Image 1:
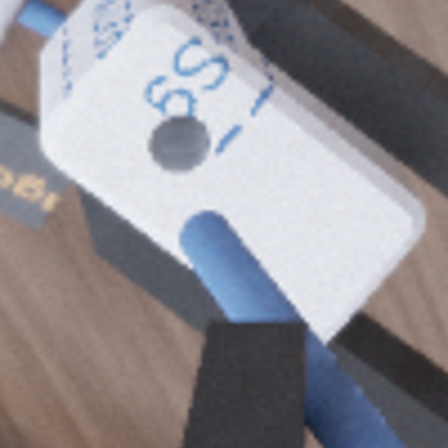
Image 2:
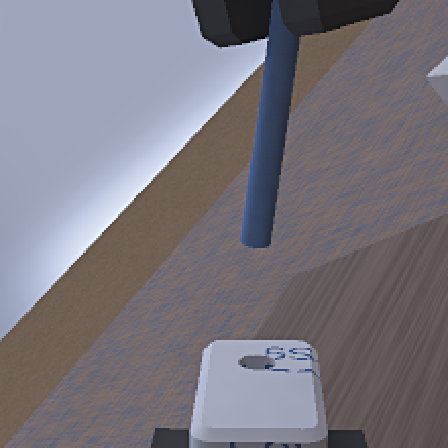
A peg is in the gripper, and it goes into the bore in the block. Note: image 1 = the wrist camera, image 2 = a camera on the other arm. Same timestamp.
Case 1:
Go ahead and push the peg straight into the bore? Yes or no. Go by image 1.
No. Tilt the peg's back end 11.1° to the left and 2.7° toward the viewer, pivoting on its tip. Shift the peg 1 mm toward the viewer. Then guide it straight in.
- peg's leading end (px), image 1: (204, 235)
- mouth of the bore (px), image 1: (180, 144)
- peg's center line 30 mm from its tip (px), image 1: (333, 408)
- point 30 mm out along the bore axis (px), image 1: (208, 286)
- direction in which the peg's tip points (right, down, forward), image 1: [-0.37, -0.18, 0.91]
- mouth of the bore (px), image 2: (257, 361)
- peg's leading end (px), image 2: (255, 242)
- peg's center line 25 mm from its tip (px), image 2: (281, 59)
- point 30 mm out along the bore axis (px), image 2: (259, 147)
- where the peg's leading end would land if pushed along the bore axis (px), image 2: (254, 365)
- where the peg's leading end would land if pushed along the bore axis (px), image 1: (189, 158)
